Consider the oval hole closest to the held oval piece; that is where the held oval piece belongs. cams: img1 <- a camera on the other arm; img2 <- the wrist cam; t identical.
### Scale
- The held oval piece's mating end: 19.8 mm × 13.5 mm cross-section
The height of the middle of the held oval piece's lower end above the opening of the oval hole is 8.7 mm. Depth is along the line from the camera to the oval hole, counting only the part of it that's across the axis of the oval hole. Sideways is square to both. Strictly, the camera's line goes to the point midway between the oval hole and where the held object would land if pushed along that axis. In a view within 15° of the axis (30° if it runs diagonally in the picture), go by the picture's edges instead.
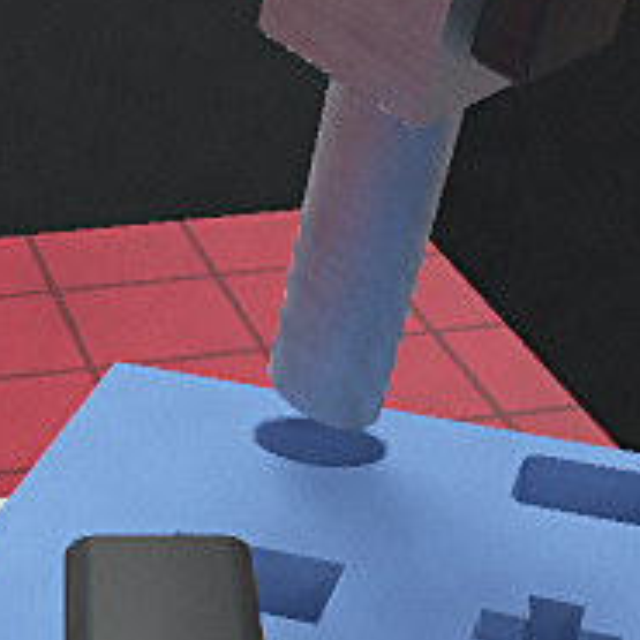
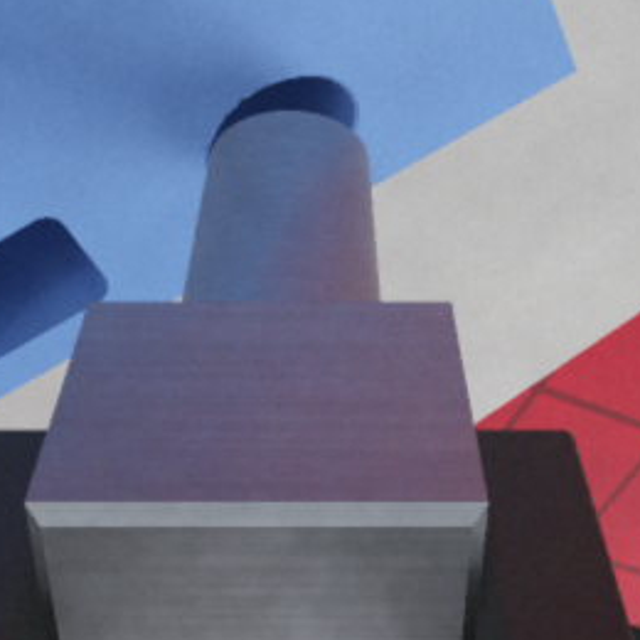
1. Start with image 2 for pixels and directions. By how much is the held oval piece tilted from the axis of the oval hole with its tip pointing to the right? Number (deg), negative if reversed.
10
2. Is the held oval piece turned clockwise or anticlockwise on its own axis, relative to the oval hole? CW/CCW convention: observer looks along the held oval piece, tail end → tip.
Clockwise
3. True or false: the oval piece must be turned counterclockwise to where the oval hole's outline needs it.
True
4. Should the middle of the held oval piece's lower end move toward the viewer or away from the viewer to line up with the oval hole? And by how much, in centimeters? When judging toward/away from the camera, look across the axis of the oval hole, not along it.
0.2 cm away
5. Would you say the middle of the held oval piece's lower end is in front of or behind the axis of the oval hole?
In front
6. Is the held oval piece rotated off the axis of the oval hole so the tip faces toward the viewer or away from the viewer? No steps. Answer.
Away
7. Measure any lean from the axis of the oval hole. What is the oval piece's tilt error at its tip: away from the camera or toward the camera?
The tip is off by 9° away from the camera.
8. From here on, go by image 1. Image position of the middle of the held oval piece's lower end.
(322, 395)
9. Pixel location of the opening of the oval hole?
(319, 440)
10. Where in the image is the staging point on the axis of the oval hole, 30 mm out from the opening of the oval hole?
(333, 262)
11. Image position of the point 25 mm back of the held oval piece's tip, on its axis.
(354, 264)
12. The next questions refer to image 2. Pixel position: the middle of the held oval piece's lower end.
(289, 159)
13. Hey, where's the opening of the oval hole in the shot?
(282, 137)
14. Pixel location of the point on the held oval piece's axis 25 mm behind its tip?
(284, 251)
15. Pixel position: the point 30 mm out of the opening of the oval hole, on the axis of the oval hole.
(337, 256)
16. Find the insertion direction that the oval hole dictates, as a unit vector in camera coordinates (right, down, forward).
[-0.23, -0.61, 0.76]
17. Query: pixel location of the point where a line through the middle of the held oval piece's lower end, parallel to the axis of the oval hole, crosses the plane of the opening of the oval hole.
(275, 129)
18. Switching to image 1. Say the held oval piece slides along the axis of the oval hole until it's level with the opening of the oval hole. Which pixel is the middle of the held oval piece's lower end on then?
(318, 445)
